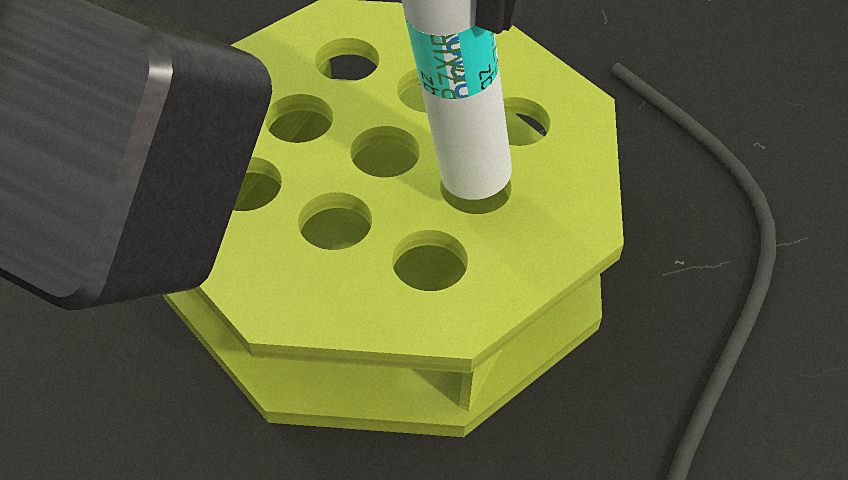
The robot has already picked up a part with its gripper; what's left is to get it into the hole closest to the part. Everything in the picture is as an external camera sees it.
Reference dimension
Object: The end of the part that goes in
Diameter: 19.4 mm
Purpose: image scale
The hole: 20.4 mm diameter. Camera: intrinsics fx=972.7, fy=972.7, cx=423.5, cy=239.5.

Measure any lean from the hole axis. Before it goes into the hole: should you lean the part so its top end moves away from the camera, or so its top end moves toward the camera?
away
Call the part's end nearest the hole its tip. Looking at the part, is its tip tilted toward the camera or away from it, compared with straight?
away
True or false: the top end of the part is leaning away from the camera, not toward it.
False
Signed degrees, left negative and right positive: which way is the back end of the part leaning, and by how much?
-9°
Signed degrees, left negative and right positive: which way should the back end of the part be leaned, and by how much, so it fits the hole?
+9°
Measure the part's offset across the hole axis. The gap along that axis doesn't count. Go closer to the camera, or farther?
Farther.
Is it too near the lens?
Yes
